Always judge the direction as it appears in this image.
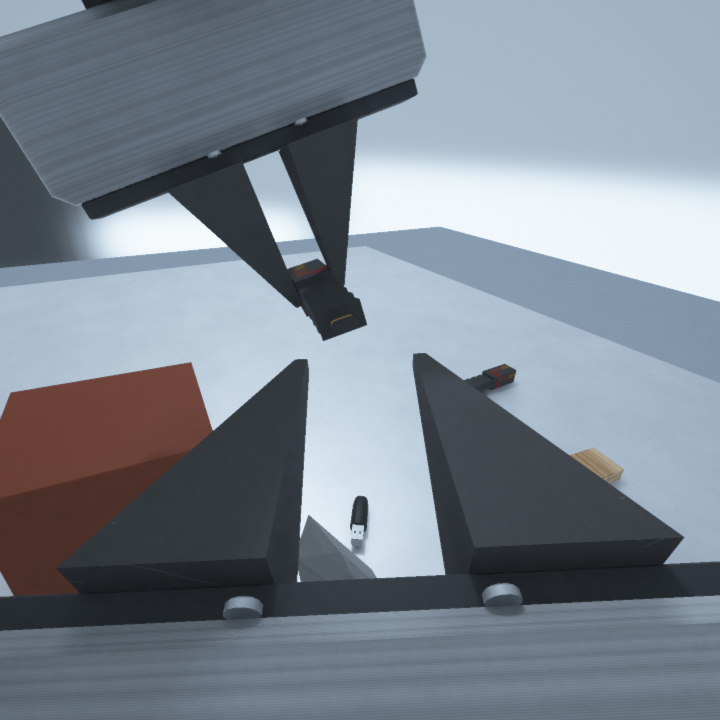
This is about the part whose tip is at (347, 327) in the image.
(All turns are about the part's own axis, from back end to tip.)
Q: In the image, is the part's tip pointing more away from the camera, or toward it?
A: Toward
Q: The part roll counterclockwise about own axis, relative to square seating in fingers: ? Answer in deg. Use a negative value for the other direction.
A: -4
